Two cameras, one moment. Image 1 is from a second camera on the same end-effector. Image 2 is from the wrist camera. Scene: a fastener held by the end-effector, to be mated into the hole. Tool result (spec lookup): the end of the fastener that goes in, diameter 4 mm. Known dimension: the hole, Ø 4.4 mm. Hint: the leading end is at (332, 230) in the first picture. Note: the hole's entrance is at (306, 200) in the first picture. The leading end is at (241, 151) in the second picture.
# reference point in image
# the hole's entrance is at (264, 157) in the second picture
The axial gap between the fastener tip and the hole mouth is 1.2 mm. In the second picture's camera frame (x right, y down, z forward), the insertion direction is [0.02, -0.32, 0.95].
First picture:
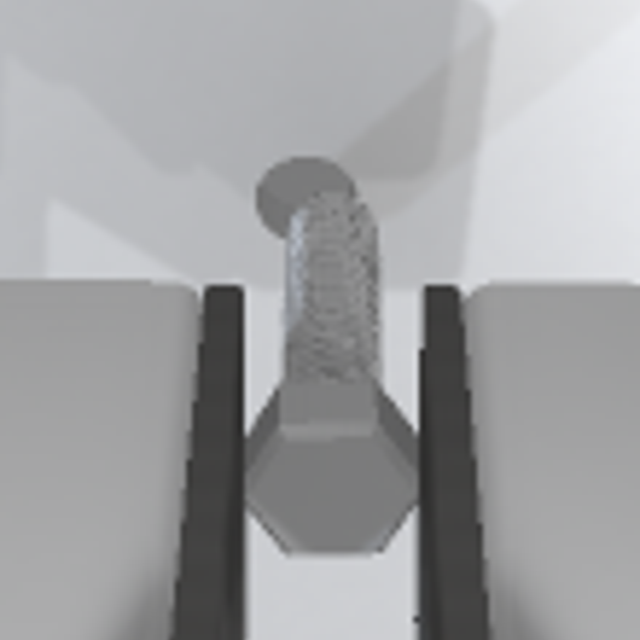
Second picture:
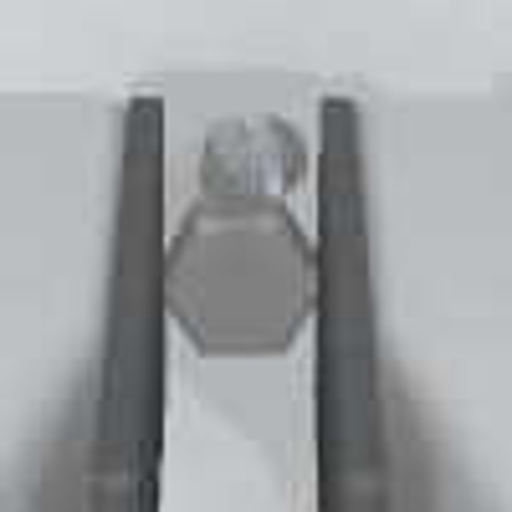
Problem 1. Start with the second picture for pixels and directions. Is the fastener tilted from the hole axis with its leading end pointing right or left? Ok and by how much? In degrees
0°
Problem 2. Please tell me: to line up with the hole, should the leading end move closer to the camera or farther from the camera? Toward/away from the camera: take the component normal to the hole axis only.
farther
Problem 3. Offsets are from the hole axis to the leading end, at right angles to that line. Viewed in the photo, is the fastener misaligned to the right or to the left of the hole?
Left
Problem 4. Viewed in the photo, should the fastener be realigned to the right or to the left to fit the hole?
Right
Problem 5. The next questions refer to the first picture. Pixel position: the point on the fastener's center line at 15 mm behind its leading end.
(331, 445)
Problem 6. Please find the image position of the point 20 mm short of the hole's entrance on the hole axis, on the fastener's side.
(300, 491)
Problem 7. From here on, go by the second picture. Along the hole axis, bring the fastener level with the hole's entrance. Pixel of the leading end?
(241, 143)
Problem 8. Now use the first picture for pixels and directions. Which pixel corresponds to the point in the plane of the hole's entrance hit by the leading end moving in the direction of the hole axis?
(332, 214)
